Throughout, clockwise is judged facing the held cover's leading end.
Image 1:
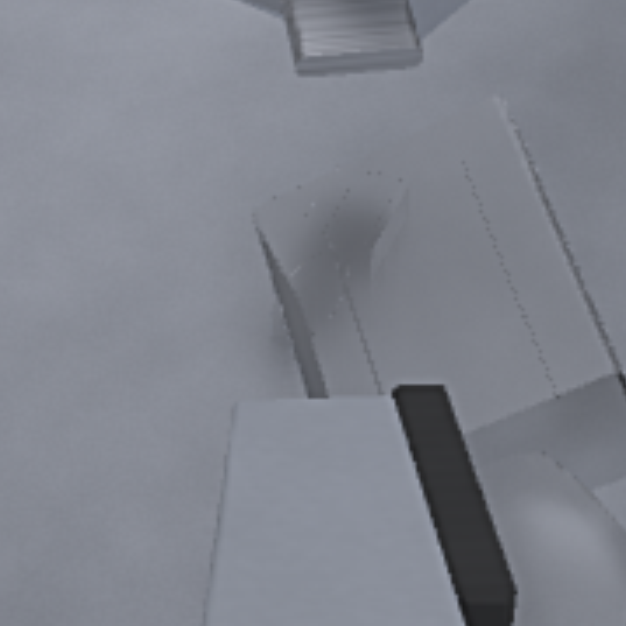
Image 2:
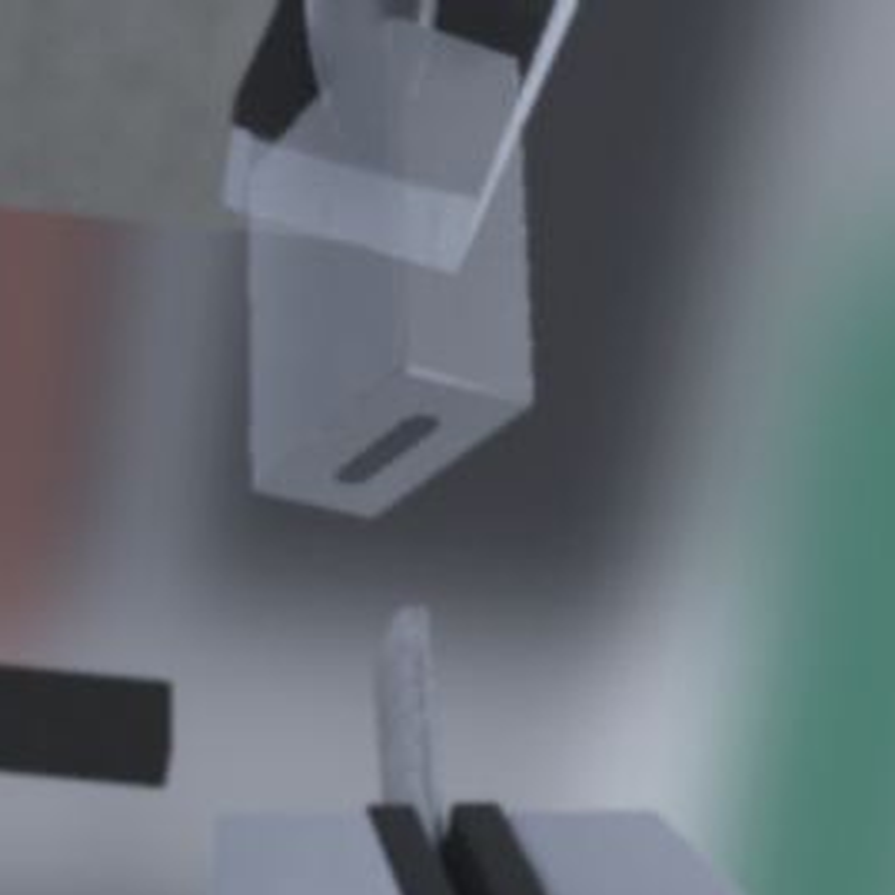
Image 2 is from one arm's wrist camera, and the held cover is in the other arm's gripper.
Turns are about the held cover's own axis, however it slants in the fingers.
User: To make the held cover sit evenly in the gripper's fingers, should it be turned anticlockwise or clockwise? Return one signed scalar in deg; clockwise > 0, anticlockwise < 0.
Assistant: -23.9

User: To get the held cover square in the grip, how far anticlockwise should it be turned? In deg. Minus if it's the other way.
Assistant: 23.9
